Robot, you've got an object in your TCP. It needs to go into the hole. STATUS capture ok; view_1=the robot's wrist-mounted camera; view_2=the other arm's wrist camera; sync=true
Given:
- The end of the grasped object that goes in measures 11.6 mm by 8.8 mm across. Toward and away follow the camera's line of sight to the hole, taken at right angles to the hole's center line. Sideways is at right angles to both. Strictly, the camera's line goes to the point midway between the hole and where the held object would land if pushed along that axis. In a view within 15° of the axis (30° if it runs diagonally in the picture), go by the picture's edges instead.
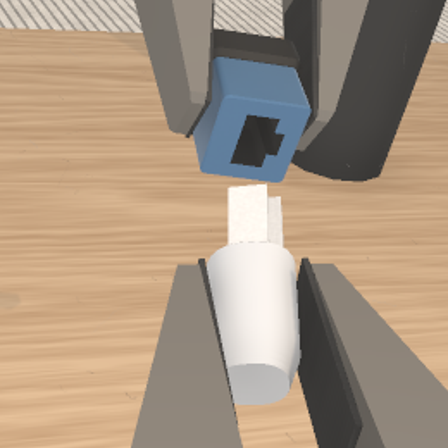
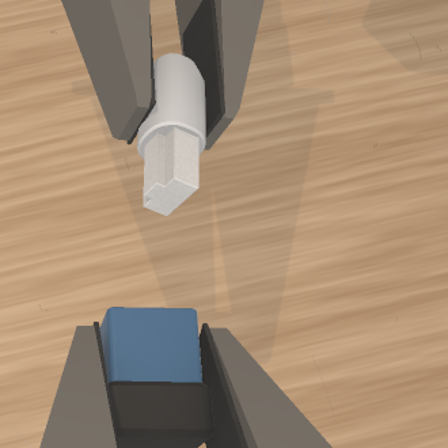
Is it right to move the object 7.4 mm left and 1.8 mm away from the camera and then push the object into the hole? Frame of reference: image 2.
No. Tilt the object's back end 3.9 deg left and 9.2 deg toward the camera, pivoting on its leading end. Turn it 22.8 deg clockwise, as seen from its back end. Then make that move, and push it straight in.

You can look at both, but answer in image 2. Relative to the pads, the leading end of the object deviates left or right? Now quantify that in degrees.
Left, 7.4 deg

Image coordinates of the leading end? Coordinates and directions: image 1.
(250, 208)

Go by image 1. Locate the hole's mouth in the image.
(254, 141)

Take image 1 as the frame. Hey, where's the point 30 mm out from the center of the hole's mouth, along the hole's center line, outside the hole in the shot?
(280, 231)

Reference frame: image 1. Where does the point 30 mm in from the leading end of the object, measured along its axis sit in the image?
(251, 336)

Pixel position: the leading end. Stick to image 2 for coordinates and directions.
(170, 198)

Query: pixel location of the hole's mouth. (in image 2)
(143, 324)

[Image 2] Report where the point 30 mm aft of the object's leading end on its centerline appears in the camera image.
(171, 100)

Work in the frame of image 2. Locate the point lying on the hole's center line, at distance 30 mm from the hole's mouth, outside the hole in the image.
(136, 202)

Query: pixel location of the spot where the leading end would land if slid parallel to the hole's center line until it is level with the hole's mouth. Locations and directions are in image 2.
(179, 318)

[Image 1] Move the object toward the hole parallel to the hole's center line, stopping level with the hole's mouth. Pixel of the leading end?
(227, 122)

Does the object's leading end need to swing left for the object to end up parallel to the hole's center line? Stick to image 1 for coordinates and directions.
Yes
